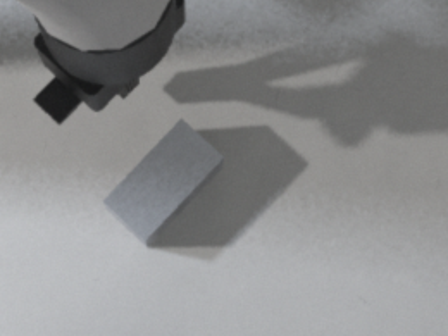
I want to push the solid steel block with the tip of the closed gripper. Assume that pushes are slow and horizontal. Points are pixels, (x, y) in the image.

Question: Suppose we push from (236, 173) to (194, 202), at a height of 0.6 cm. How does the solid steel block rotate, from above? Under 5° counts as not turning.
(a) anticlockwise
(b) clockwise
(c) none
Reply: c
